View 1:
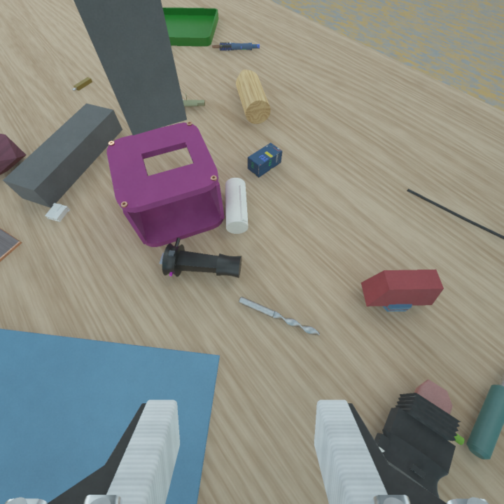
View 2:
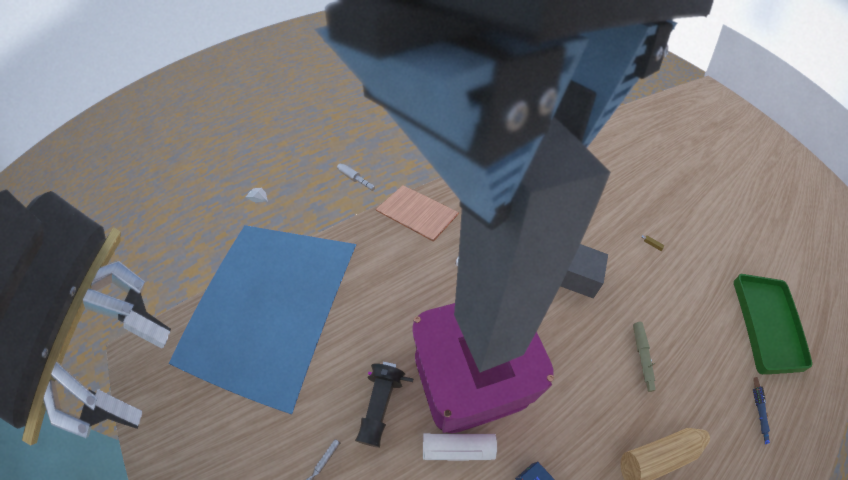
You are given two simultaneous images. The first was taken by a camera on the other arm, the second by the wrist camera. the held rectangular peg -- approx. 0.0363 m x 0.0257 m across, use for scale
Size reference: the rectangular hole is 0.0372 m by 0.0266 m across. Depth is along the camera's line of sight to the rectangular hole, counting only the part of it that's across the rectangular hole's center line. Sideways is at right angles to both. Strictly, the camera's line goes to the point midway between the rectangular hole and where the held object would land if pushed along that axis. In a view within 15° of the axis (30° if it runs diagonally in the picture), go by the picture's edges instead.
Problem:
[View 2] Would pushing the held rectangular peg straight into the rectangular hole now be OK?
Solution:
No. Twist the held rectangular peg 3 degrees clockwise, as seen from its top. Shift the held rectangular peg 0.0035 m right and 0.0047 m away from the camera. Then push it straight in.
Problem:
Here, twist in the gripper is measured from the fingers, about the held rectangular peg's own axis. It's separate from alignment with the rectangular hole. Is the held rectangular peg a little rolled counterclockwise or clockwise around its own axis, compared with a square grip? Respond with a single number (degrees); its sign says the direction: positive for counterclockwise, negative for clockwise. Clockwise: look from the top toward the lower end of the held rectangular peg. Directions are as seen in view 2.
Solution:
-22
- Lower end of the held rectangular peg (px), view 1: [155, 115]
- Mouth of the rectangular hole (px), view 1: [167, 158]
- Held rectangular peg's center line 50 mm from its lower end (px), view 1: [126, 29]
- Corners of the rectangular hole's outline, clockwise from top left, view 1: [141, 153], [185, 142], [194, 163], [147, 176]
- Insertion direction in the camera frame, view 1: [0.01, 0.51, 0.86]
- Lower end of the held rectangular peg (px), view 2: [488, 334]
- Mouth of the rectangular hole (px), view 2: [486, 357]
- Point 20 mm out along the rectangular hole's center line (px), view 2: [491, 345]
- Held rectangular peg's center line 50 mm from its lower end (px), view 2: [501, 286]
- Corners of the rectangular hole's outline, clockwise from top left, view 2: [457, 338], [494, 327], [515, 376], [476, 389]
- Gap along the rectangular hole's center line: 0.0411 m
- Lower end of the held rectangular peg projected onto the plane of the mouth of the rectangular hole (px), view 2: [479, 361]
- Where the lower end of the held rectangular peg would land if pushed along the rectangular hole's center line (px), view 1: [170, 162]
